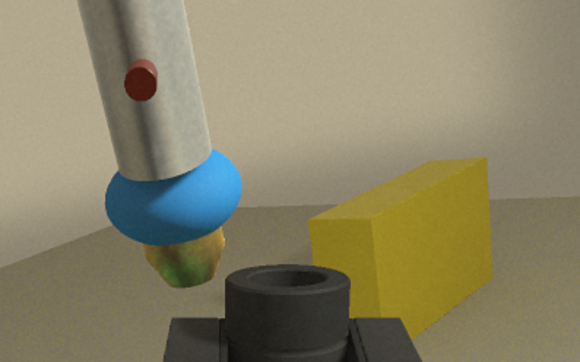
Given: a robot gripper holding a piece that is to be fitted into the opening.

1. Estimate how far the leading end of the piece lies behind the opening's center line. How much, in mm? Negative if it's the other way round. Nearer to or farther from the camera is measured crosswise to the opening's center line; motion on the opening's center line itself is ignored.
-4.0
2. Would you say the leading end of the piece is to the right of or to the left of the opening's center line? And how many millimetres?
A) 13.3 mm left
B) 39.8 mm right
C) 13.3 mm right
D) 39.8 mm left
A
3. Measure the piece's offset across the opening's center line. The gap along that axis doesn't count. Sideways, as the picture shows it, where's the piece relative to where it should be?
Too far left
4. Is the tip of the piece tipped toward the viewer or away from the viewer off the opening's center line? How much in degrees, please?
8° away
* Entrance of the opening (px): (287, 277)
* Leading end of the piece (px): (191, 278)
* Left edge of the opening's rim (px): (248, 277)
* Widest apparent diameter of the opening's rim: 78 px
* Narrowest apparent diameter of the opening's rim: 18 px
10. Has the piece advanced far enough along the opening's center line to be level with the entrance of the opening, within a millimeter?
Yes
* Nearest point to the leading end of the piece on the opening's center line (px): (287, 270)
